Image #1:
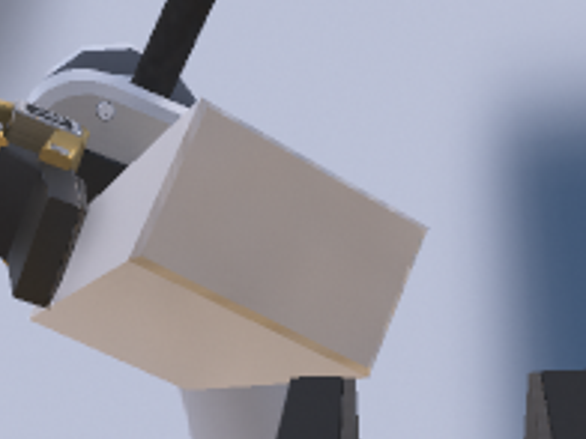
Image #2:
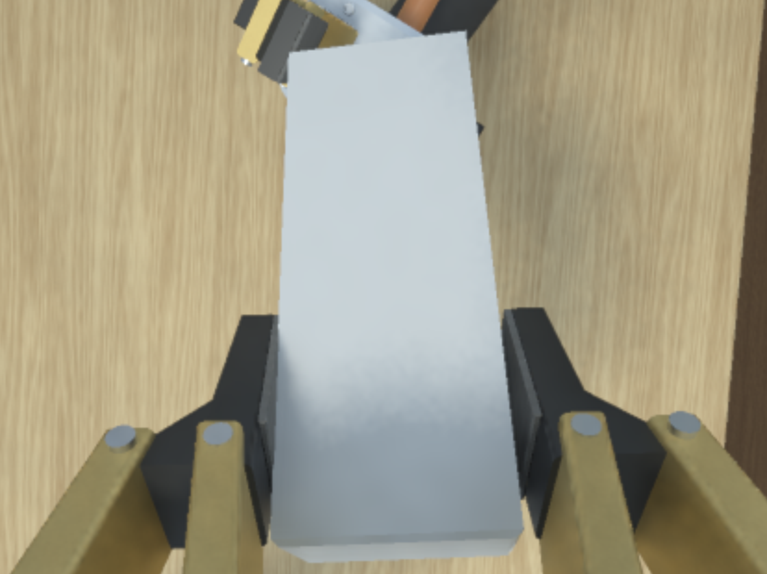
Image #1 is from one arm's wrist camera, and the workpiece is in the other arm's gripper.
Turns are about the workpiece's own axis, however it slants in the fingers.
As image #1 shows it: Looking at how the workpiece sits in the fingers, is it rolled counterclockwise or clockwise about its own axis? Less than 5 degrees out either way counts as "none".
clockwise
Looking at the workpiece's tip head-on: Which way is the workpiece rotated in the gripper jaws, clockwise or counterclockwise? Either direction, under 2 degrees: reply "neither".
clockwise
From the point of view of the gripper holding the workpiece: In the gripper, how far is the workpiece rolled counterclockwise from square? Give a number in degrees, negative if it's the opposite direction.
7
